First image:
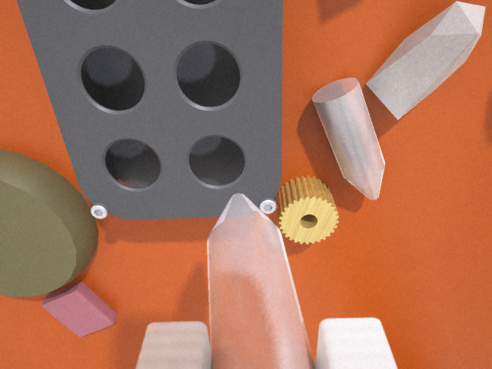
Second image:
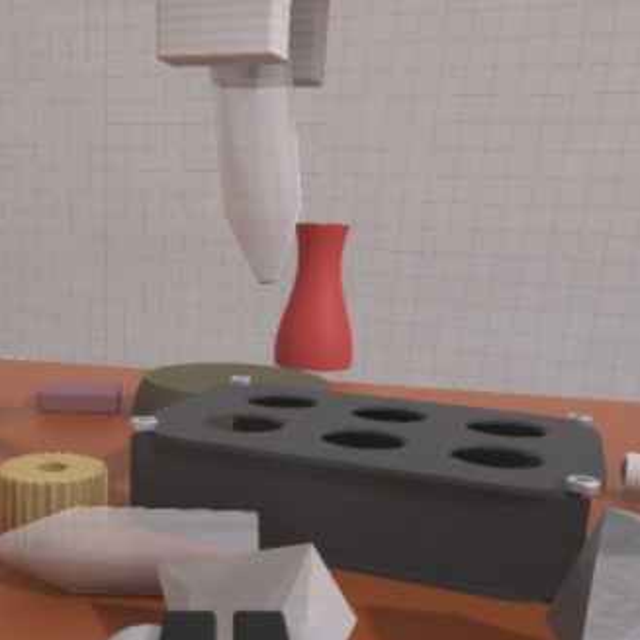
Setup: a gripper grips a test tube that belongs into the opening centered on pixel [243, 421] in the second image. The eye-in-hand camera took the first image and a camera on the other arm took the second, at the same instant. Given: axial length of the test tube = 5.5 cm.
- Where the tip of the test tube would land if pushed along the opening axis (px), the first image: (241, 142)
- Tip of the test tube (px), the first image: (238, 199)
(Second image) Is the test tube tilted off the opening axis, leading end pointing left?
No
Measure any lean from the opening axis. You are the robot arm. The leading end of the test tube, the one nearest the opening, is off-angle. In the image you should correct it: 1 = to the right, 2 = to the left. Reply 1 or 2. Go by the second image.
2
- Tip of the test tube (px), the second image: (268, 282)
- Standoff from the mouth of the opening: 37.4 mm
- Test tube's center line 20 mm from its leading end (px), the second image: (260, 194)
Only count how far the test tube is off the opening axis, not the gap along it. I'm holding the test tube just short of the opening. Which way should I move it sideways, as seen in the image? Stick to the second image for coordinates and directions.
Left.
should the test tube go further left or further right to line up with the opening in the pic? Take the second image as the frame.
further left
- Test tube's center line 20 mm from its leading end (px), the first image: (246, 254)
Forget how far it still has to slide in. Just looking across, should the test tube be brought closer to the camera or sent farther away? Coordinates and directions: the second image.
farther away
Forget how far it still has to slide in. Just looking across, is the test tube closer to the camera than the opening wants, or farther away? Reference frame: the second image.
closer
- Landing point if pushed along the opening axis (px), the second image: (260, 433)
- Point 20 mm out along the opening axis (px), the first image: (211, 191)
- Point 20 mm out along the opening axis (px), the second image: (246, 346)
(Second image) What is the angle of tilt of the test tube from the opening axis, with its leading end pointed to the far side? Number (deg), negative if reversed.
4.0
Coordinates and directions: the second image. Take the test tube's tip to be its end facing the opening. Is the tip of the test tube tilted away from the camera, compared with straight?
Yes
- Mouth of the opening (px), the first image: (216, 163)
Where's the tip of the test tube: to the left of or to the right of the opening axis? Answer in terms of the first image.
Right
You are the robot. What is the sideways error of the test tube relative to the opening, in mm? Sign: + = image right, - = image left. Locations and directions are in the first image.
+8.3 mm
